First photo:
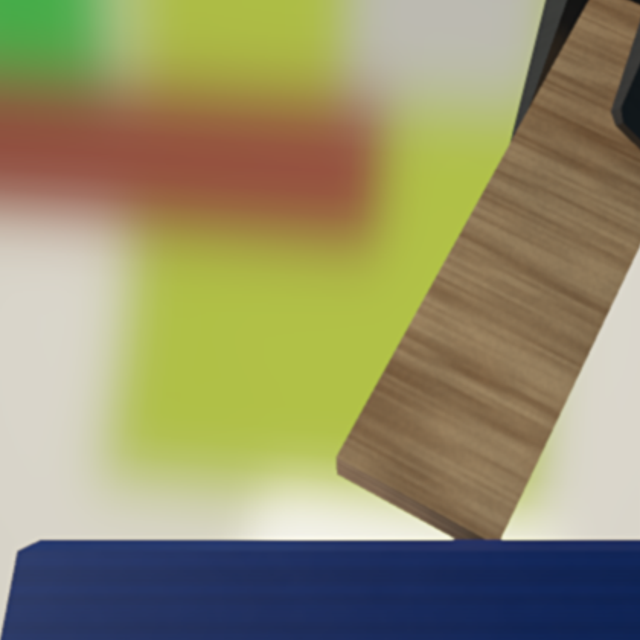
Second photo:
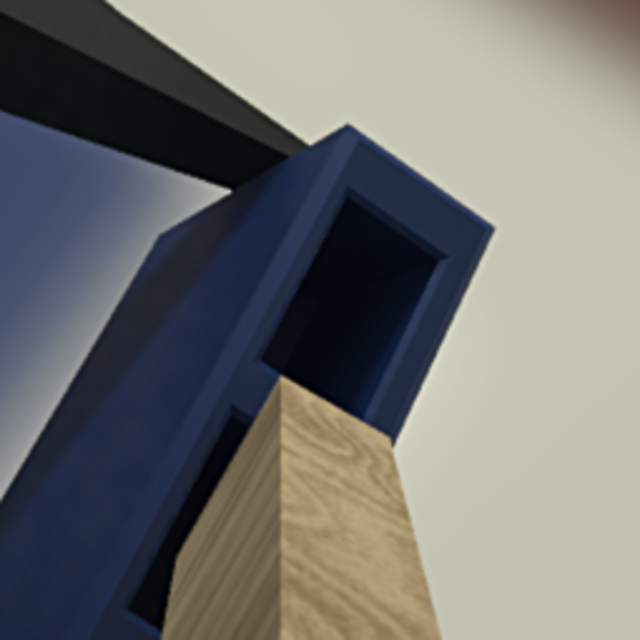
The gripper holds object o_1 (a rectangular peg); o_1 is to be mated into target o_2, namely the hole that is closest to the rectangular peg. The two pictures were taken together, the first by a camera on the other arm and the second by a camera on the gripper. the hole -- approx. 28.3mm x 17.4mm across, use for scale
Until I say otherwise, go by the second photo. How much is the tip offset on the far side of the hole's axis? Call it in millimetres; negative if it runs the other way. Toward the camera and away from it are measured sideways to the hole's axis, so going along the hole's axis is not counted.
4
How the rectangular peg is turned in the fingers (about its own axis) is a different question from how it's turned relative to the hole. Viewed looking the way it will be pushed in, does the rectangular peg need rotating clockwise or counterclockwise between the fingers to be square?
counterclockwise
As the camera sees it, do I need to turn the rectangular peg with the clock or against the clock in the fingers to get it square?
against
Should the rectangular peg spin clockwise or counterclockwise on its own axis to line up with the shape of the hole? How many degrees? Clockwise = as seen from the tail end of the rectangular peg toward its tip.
4° clockwise
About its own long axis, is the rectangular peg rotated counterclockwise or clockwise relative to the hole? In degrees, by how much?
4° counterclockwise
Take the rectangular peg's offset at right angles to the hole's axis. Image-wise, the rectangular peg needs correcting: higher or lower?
Lower
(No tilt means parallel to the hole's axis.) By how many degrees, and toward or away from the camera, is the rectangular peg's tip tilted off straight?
24 degrees, away from the camera.
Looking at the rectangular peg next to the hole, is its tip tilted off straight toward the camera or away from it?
Its tip is tilted off away from the camera.
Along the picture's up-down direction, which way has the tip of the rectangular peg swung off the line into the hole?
Upward
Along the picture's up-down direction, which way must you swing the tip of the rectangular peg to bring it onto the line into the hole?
Downward
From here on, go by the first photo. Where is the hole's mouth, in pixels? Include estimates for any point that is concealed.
[455, 560]
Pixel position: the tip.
[411, 507]
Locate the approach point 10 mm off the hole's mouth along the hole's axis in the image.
[452, 496]
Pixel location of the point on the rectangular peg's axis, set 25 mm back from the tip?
[481, 372]
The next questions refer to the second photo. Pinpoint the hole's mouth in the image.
[236, 542]
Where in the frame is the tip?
[283, 497]
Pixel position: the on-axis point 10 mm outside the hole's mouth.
[265, 542]
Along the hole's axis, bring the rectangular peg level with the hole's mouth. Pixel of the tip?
[259, 499]
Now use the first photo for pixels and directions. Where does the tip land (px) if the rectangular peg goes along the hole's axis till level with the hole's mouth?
[413, 560]
